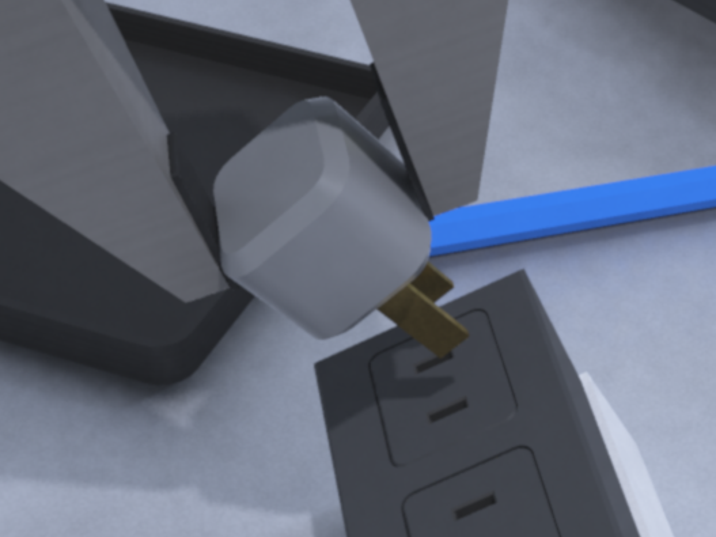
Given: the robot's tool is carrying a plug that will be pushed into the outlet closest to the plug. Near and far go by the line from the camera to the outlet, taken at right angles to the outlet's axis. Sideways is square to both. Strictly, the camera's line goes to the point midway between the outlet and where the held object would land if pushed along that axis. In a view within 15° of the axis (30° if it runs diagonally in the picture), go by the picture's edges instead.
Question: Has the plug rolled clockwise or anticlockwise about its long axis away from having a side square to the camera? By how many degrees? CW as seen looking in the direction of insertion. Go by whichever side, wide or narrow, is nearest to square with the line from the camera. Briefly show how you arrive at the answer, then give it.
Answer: Across its tip, its midline runs from [433, 331] to [462, 309]
Square to the camera, that would run from [436, 335] to [459, 305]
So it's rolled about 22° clockwise
Final answer: 22 deg clockwise

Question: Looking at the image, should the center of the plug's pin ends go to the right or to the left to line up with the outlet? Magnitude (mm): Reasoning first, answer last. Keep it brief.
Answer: Tip at [448, 320], outlet at [440, 385]
Gap along the axis ≈ 12.5 mm
Pushed straight in, it lands at [476, 368]
Its miss has a component of 39.5 px to the right
Scale that way ≈ 5.83 px/mm
Offset = 39.5 / 5.83 = 6.8 mm
Final answer: 6.8 mm left

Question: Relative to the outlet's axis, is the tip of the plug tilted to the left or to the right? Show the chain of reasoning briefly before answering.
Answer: Tip at [448, 320]
30 mm back along its center line: [323, 220]
If it were straight, that would be at [371, 189]
The difference has a component of 57.7 px to the left
At about 6.6 px/mm, that's 57.7 / 6.6 = 8.7 mm
Its back end leans asin(8.7 / 30) = 17° that way, so its tip points to the right
Final answer: Right

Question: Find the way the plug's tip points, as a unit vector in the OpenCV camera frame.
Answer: [0.59, 0.46, 0.66]

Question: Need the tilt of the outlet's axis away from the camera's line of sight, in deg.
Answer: 48

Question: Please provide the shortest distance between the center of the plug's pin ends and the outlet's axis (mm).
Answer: 6.9
